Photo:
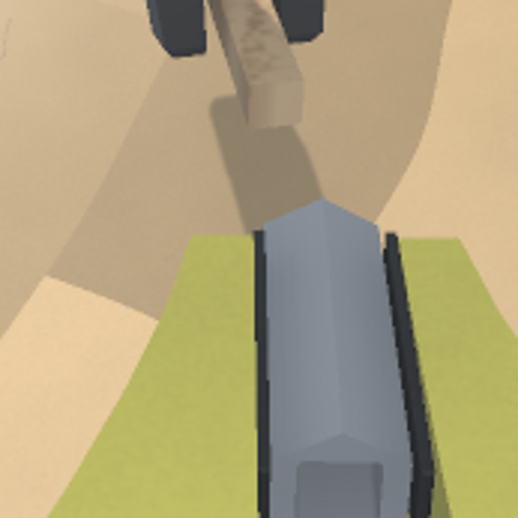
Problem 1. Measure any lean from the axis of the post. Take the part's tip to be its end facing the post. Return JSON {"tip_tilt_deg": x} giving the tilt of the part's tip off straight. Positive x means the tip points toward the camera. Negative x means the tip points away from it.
{"tip_tilt_deg": -9}
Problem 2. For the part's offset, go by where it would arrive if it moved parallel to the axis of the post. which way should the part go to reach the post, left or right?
right
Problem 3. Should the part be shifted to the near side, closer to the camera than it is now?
No
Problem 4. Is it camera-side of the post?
Yes.
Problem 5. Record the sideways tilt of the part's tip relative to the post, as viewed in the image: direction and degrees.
Right, 10°
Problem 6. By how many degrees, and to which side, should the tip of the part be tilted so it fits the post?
10° to the left
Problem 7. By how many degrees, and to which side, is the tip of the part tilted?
10° to the right
